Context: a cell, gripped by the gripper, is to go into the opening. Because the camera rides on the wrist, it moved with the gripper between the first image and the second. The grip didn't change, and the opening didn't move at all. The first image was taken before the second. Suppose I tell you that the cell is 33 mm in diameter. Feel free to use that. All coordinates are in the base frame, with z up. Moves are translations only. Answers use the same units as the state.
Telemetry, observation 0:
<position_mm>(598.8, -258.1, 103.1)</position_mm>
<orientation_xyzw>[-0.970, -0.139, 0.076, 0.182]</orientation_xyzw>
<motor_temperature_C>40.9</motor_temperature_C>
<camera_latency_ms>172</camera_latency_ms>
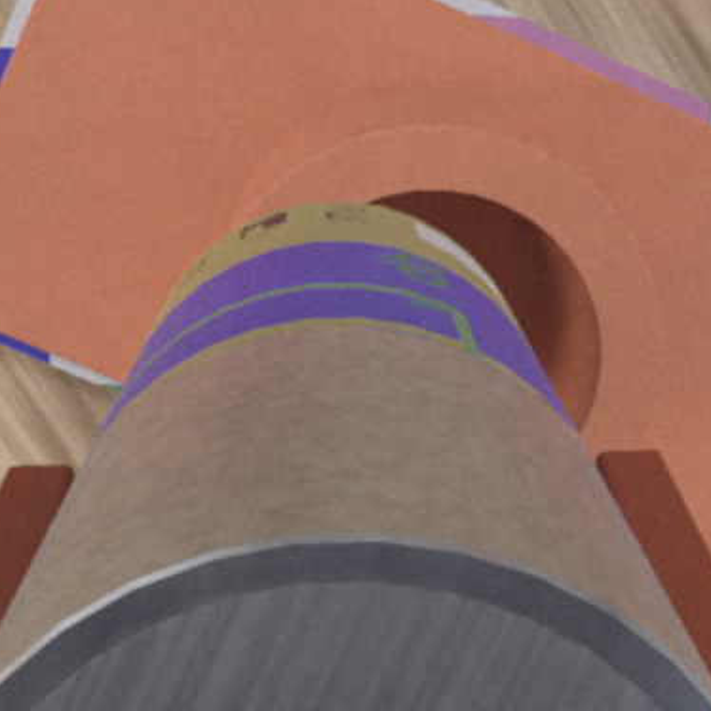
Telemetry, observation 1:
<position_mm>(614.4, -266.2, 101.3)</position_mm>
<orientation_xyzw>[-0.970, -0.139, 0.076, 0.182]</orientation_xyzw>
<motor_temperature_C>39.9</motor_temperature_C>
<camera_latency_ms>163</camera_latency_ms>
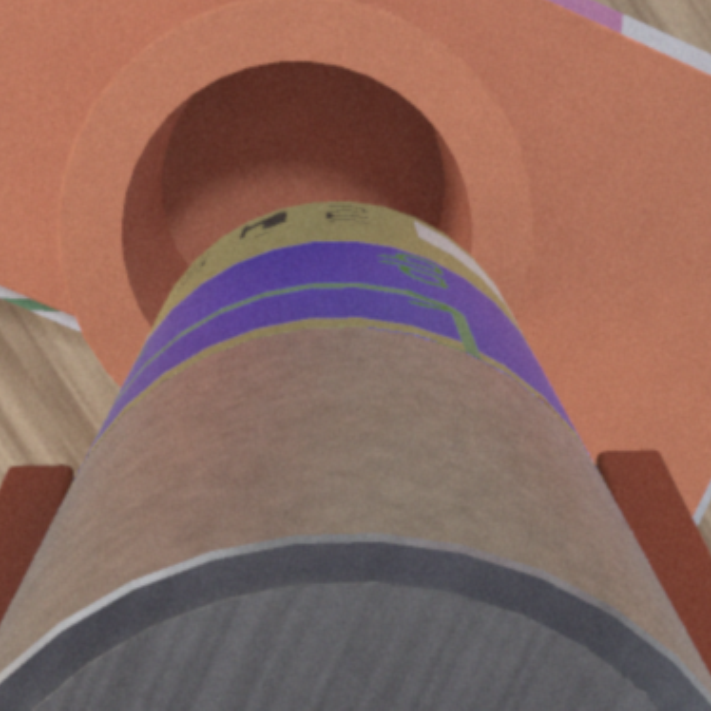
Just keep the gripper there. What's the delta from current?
(0.0, 0.0, 0.0)

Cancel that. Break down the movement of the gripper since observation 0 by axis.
(15.6, -8.1, -1.8)
